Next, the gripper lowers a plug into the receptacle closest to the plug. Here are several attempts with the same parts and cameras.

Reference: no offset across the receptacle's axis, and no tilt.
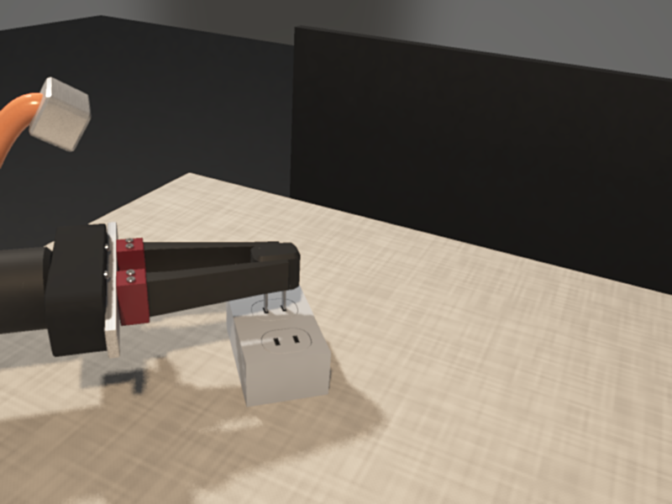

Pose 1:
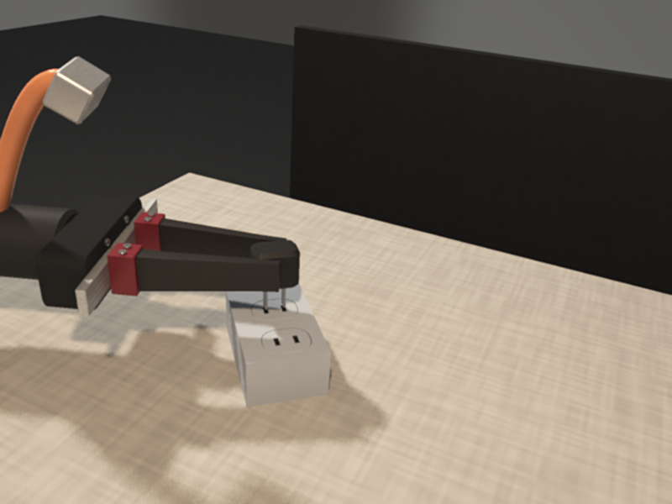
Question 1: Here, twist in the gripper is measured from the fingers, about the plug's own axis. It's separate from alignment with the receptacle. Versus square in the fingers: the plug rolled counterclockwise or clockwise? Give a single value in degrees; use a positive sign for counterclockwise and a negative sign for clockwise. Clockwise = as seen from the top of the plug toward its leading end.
+21
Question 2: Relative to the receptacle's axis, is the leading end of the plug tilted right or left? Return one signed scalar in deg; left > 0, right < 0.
0
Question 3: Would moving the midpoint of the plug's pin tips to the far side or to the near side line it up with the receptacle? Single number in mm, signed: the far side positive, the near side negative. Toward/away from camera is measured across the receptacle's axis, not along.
-0.2
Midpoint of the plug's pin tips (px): [274, 306]
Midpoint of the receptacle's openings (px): [274, 309]

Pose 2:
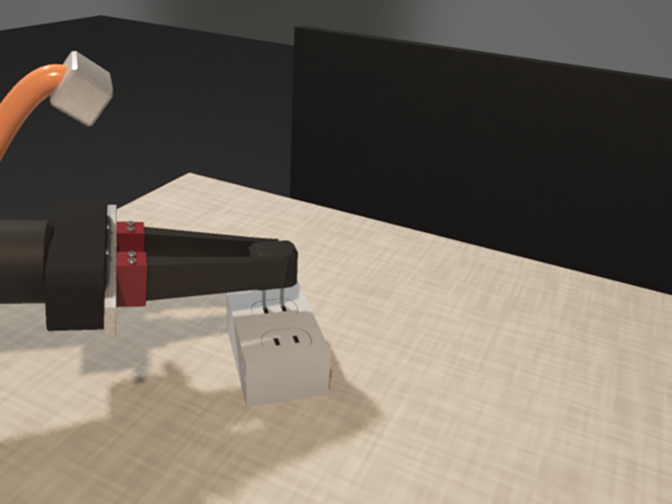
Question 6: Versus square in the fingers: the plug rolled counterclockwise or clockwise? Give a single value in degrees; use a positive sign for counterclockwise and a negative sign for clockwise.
0
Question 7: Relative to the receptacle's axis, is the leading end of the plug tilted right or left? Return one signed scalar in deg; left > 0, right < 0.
0
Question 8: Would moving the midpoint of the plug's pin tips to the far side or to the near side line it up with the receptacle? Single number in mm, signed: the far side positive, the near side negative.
-3.2
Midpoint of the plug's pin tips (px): [272, 306]
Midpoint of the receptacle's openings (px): [274, 309]

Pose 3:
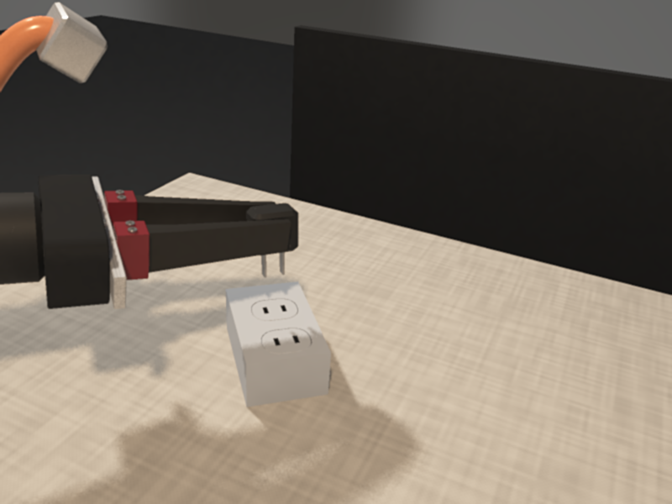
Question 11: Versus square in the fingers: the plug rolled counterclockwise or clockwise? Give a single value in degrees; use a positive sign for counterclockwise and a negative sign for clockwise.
0
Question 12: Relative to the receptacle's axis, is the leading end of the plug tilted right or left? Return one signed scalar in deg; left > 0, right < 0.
-1
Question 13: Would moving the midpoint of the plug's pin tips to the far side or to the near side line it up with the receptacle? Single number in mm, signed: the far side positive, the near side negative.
+1.5
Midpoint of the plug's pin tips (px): [273, 274]
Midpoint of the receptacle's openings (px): [274, 309]

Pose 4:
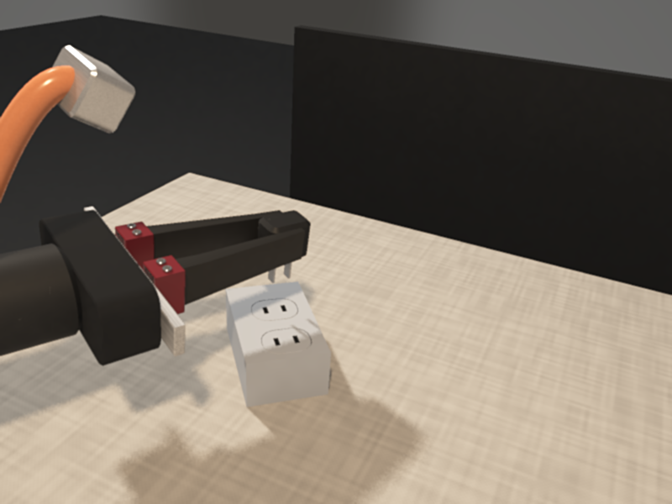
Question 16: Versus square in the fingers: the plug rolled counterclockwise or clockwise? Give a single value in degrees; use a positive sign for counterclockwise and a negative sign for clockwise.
0
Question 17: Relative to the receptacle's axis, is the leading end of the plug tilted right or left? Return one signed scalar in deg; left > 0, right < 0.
+4
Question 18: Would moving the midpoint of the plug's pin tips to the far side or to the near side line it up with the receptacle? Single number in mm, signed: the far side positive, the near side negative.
-2.6
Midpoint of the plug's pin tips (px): [278, 278]
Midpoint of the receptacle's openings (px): [274, 309]

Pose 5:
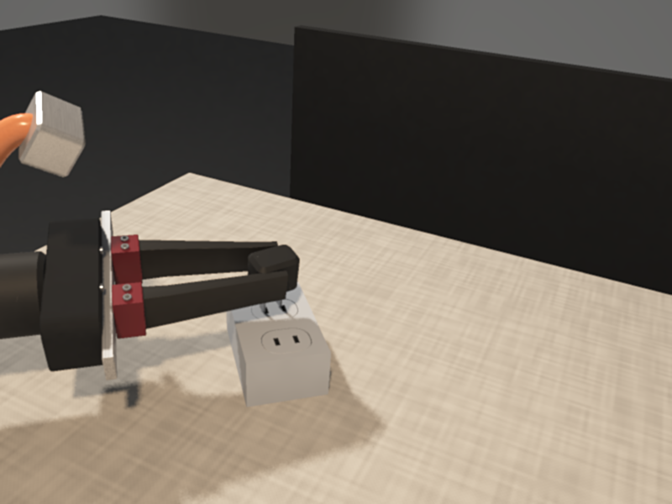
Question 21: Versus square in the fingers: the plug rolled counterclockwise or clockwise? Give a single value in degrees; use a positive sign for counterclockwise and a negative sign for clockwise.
+16
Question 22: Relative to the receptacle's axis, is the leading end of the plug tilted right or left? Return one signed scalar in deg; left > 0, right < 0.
+3
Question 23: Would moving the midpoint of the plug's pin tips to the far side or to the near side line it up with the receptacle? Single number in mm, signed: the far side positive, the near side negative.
-0.5
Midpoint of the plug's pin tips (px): [270, 307]
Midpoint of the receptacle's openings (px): [274, 309]

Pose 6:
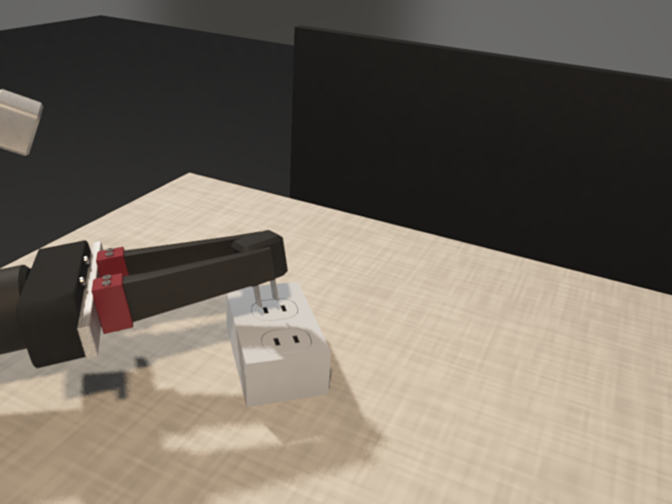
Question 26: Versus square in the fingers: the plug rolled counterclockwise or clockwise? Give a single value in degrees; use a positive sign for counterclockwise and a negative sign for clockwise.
+18
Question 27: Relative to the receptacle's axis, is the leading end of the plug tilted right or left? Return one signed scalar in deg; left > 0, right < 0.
-9
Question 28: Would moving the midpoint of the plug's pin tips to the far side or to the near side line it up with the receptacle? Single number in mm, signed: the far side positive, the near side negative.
+11.2
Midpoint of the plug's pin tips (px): [267, 302]
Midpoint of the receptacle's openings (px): [274, 309]

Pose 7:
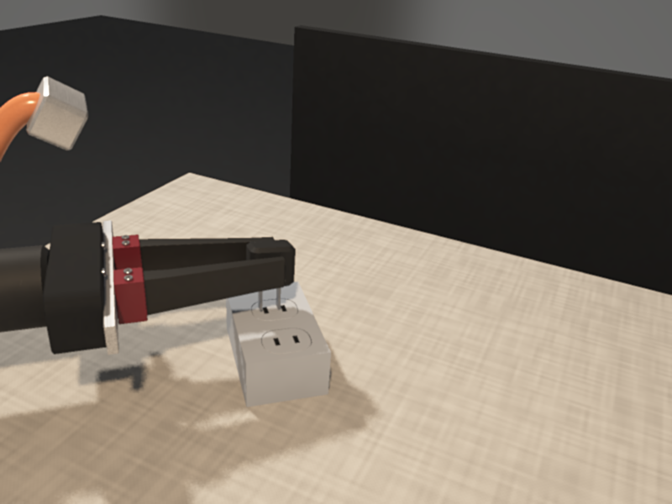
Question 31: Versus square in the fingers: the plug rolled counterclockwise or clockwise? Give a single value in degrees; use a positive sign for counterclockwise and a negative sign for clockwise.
0
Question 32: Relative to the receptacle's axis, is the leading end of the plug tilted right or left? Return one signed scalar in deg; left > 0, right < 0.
+1
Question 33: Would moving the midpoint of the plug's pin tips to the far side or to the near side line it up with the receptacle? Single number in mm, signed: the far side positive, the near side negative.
0.0
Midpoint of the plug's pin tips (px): [269, 308]
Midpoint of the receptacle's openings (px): [274, 309]
